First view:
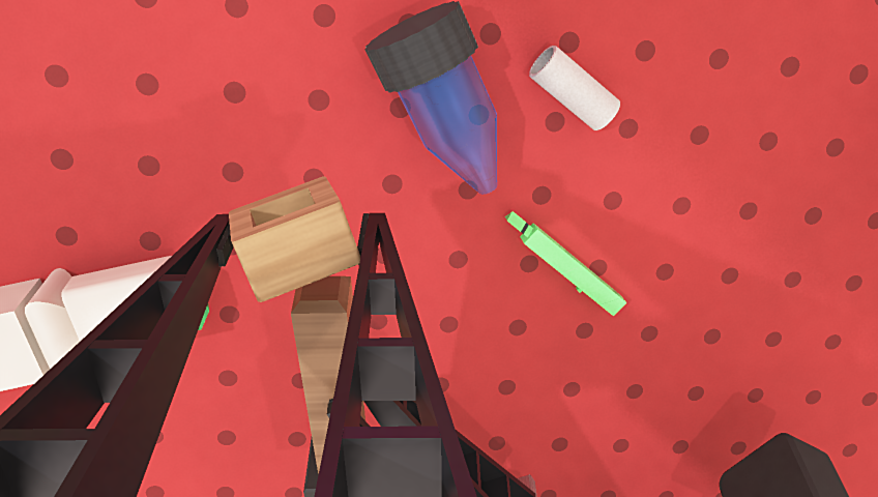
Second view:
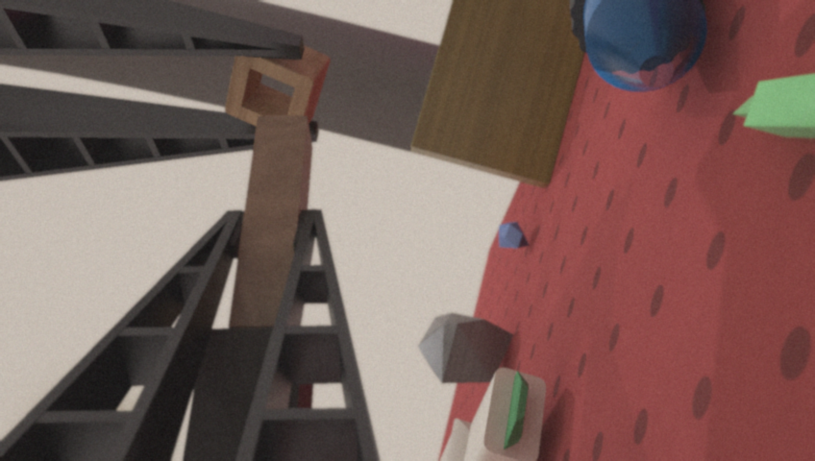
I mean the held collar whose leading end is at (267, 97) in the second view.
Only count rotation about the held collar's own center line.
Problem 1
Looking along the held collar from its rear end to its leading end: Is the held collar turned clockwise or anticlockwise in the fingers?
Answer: anticlockwise
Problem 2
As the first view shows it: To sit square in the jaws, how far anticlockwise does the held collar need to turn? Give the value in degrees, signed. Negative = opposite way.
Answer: -16
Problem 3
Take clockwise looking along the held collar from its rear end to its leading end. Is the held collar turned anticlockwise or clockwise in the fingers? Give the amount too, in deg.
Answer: 16 deg anticlockwise
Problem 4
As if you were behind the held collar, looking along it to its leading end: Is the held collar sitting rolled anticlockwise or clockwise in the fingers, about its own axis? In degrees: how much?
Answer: 16 deg anticlockwise
